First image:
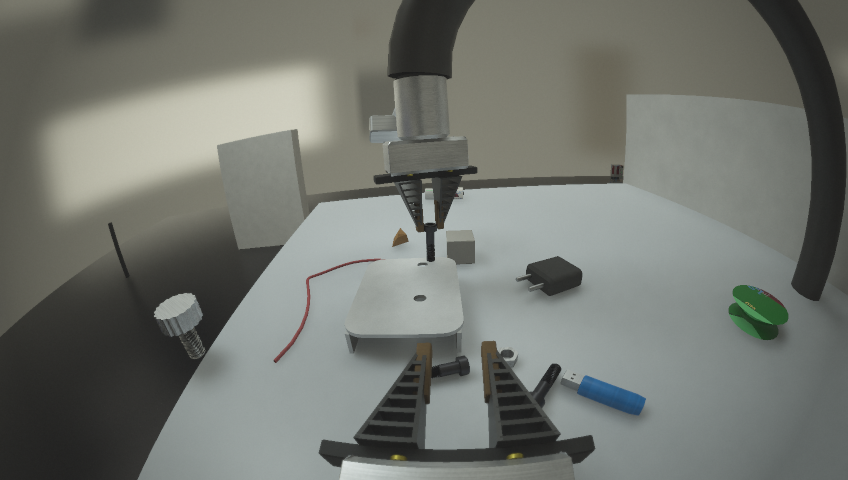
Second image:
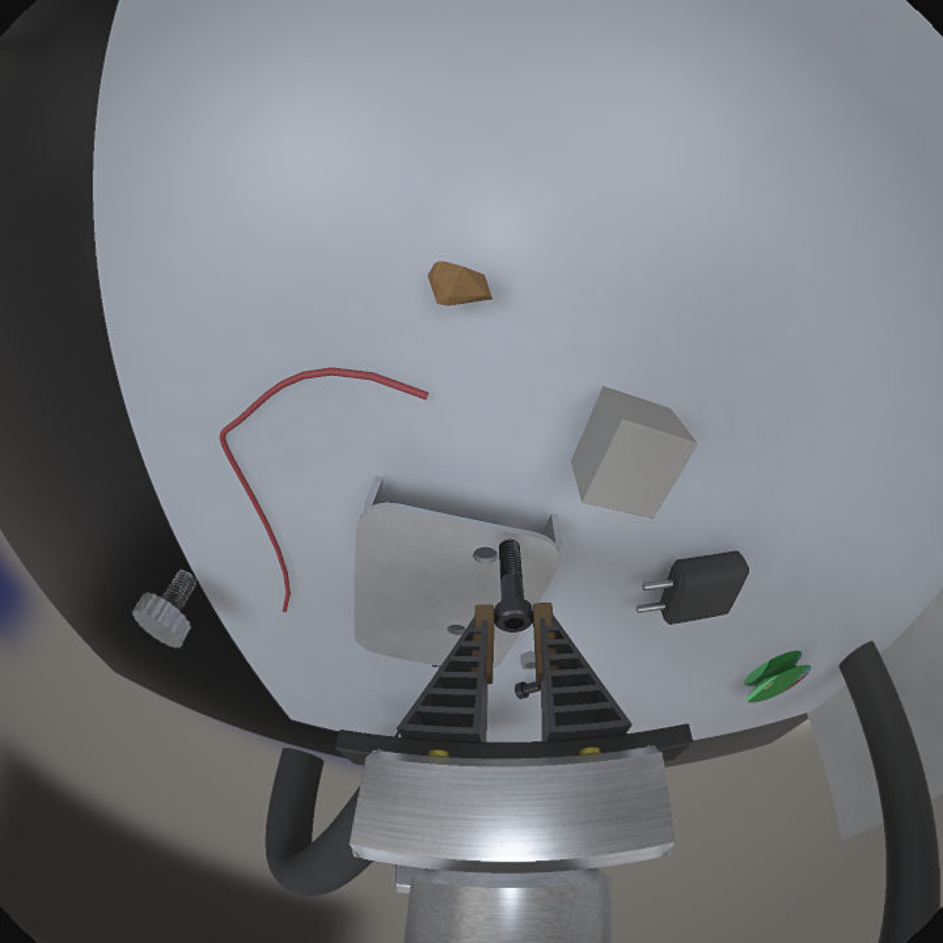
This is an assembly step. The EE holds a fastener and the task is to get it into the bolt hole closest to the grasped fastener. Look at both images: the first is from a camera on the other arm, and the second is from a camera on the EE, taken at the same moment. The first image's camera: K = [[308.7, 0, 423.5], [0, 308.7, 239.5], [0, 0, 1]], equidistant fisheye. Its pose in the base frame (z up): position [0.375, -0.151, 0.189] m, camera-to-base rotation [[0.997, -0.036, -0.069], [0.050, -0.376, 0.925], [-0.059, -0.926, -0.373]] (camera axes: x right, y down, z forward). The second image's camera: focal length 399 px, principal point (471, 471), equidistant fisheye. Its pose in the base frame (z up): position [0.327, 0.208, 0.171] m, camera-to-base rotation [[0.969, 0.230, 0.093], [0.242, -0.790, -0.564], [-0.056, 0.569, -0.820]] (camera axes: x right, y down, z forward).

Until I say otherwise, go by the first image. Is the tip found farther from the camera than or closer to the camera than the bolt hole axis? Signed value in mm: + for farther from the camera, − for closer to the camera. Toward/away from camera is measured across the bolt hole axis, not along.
7.4

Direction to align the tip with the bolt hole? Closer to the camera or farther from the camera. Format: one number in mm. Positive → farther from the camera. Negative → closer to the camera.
-7.4

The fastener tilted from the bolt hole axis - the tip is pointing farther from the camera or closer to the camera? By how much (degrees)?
Closer, 1°

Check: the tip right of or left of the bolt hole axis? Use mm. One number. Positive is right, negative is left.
7.7

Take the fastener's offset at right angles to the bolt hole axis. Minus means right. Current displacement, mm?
-7.7 mm
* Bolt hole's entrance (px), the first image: (422, 264)
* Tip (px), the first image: (430, 260)
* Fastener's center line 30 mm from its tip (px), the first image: (430, 229)
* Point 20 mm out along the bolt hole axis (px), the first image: (421, 244)
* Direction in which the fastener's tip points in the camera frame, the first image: [0.03, 0.93, 0.36]
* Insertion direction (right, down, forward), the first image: [0.06, 0.93, 0.37]
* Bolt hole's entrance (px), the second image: (485, 555)
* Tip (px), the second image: (509, 546)
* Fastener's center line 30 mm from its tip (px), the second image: (513, 611)
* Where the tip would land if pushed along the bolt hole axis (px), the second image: (509, 545)
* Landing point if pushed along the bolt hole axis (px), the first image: (430, 260)

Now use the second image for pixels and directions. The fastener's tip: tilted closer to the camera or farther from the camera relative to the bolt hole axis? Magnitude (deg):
0°
